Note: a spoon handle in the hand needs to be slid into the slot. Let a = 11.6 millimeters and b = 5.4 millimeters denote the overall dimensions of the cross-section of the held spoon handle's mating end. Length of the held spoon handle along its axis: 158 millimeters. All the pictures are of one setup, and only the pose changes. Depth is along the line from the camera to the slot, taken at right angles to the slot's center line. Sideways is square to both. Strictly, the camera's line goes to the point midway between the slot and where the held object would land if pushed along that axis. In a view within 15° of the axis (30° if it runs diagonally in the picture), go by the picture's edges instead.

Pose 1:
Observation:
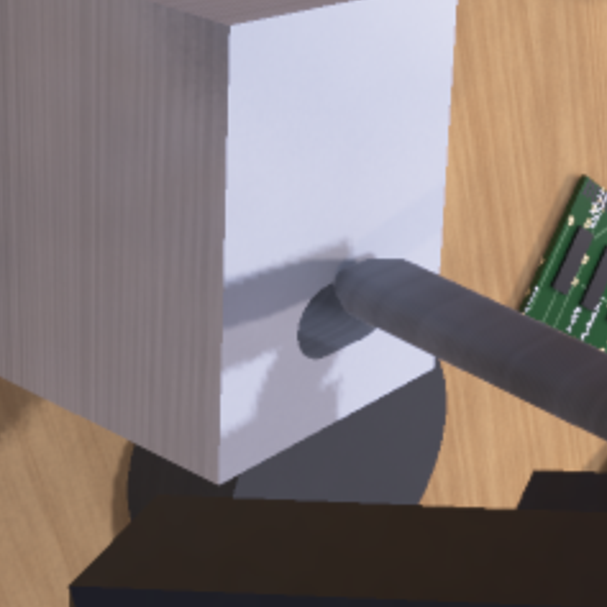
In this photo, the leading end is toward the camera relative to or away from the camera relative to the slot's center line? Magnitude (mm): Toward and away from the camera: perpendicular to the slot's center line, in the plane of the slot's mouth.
Toward, 2.9 mm
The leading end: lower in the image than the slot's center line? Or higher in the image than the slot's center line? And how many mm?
Higher, 4.5 mm
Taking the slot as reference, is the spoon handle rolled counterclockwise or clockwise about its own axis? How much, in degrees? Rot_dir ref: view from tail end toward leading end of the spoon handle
Clockwise, 2°
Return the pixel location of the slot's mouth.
(346, 312)
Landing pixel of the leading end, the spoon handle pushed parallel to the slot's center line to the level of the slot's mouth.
(348, 272)

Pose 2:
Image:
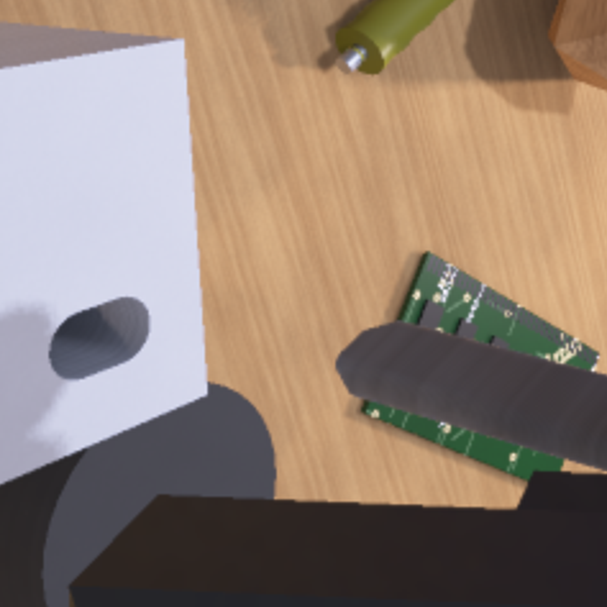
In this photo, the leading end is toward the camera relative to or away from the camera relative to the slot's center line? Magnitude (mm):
Toward, 2.8 mm
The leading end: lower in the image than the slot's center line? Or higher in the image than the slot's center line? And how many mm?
Higher, 5.6 mm
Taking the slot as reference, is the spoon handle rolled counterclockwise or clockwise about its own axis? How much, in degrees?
Counterclockwise, 22°
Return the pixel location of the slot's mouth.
(101, 337)
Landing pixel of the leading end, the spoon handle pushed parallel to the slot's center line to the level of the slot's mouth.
(99, 295)

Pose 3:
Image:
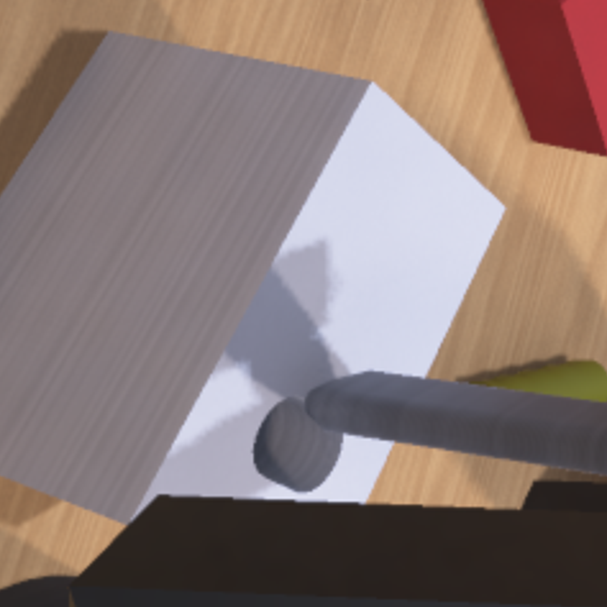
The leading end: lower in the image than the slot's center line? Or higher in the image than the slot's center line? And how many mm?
Higher, 6.2 mm
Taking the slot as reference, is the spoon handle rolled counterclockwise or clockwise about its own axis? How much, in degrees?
Counterclockwise, 37°
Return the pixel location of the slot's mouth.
(299, 445)
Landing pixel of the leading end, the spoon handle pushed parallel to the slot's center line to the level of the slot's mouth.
(319, 395)

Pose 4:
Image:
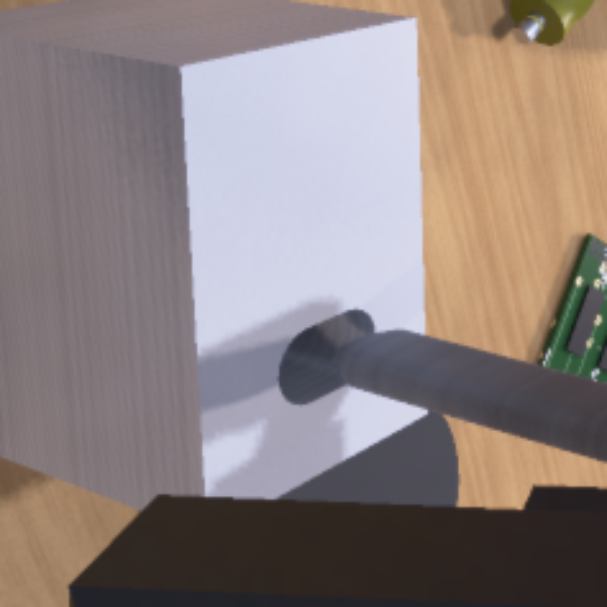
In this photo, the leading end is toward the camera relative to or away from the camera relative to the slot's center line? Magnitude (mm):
Away, 2.2 mm
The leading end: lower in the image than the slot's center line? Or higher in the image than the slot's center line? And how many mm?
Higher, 1.4 mm
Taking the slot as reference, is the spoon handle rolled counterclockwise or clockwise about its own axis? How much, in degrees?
Clockwise, 1°
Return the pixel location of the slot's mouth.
(329, 356)
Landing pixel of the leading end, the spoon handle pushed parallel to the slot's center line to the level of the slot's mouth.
(344, 348)
